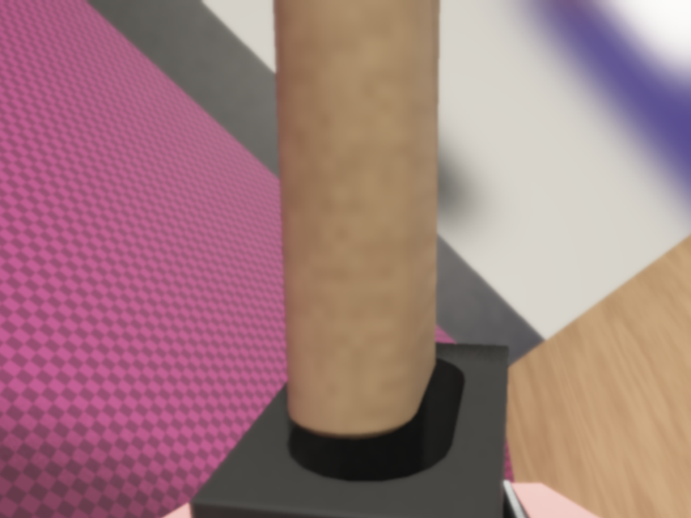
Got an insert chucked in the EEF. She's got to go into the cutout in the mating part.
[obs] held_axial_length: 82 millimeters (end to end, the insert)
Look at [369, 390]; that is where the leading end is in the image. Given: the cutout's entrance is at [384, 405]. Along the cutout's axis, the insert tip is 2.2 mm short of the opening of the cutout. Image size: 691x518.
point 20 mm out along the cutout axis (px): [381, 273]
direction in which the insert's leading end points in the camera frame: [0.00, 0.97, 0.23]
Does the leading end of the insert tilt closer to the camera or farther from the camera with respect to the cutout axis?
closer
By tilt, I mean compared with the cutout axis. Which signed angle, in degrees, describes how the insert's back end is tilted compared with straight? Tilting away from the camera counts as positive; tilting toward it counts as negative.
+4°
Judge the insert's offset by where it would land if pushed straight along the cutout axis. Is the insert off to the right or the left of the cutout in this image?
The left
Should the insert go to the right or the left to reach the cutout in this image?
The right
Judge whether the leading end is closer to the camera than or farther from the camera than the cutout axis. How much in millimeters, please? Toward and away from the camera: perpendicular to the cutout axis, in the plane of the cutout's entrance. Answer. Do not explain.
farther, 0.5 mm
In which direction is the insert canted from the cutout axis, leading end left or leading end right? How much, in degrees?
left, 1 deg
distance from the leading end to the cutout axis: 2.2 mm
